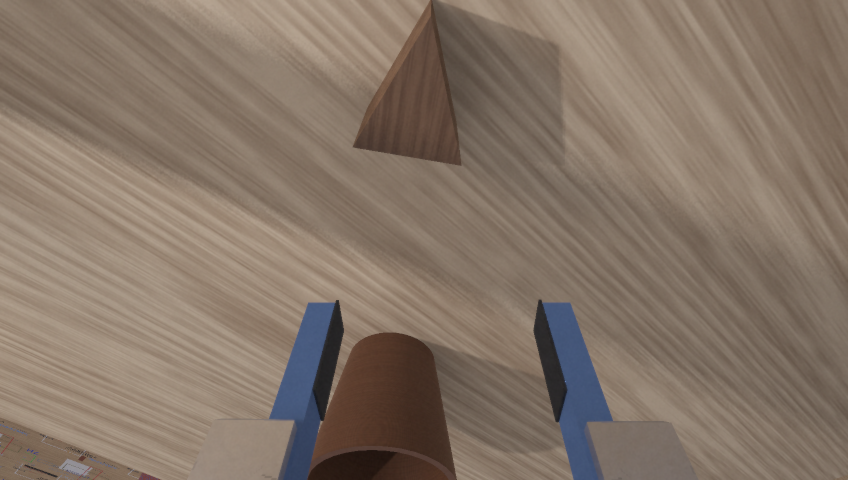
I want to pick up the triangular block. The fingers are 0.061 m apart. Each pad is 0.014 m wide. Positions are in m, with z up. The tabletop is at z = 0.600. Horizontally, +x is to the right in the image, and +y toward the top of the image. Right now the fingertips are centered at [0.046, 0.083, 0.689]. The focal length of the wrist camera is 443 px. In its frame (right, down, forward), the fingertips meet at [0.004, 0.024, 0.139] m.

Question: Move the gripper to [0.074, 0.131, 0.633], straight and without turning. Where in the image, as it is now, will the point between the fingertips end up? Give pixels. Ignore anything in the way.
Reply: [518, 103]

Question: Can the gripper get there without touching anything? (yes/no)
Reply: no
